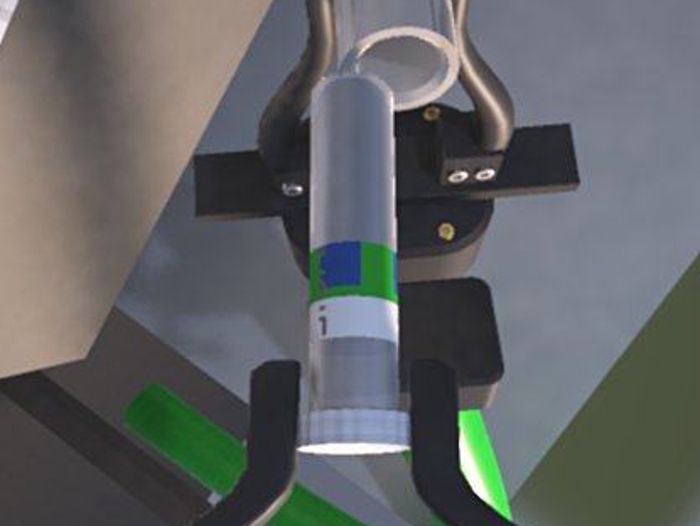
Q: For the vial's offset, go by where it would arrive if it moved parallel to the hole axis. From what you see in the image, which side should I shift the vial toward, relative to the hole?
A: The right
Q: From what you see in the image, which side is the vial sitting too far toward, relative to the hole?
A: The left
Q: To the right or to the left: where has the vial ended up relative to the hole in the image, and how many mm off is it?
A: To the left, 9.0 mm
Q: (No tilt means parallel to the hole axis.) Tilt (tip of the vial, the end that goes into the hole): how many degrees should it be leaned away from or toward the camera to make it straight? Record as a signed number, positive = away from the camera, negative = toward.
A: 5°
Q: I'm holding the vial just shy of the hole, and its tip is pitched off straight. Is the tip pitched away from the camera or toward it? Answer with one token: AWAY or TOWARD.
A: TOWARD
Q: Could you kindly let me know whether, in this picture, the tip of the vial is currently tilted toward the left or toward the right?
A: The tip is tilted toward the right.
